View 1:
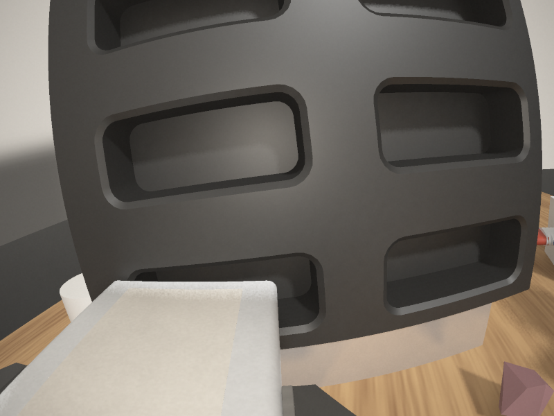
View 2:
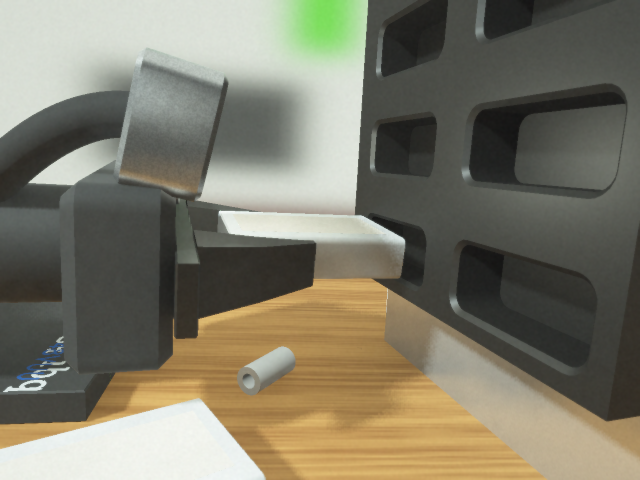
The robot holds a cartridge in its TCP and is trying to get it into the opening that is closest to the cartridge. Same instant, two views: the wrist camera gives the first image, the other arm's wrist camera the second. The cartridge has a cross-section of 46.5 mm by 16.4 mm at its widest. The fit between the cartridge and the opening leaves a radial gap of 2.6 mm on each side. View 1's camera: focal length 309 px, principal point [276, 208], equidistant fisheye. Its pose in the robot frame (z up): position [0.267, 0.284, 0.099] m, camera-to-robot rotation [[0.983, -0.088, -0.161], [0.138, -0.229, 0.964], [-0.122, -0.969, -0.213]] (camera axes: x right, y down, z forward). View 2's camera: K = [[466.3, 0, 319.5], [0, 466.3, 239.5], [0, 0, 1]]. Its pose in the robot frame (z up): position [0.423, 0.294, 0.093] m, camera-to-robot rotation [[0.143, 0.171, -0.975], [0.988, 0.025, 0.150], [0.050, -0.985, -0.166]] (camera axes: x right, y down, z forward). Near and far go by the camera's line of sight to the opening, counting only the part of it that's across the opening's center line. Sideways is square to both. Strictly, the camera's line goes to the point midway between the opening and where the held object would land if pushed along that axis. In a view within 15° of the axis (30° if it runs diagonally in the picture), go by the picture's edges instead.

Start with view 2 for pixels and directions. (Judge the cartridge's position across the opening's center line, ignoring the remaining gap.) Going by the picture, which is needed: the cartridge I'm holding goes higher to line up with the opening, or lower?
lower

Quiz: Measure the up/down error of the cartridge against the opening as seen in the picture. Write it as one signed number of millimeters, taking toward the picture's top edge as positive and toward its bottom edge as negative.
+2 mm

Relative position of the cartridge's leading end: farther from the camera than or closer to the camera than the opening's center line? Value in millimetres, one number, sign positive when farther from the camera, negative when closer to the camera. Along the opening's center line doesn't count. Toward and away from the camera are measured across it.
+9

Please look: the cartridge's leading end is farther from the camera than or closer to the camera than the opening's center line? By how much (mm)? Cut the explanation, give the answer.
Farther, 9 mm

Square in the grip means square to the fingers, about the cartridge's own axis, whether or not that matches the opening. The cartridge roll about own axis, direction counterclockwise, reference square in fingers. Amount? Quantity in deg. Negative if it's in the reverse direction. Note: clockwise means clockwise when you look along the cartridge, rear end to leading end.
-2

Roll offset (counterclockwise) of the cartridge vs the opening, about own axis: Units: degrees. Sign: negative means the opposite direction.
-5

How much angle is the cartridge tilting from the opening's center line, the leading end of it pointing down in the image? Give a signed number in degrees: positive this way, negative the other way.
+1

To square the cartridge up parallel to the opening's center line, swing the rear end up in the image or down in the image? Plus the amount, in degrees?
Down, 1 degree
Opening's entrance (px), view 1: [223, 304]
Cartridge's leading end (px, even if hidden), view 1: [192, 308]
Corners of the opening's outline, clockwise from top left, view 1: [127, 275], [315, 256], [321, 325], [148, 339]
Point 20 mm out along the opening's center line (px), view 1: [212, 349]
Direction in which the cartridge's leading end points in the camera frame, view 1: [-0.02, -0.19, 0.98]
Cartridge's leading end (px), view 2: [379, 244]
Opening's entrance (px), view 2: [390, 248]
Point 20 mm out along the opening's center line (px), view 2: [346, 248]
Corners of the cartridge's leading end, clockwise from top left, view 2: [361, 216], [406, 240], [401, 278], [358, 247]
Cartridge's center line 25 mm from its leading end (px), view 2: [325, 243]
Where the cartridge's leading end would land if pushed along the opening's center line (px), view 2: [381, 244]
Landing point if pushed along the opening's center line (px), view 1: [192, 306]

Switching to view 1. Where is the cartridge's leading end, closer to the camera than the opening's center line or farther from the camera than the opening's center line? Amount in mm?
Farther, 4 mm

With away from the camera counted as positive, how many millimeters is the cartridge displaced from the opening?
4 mm
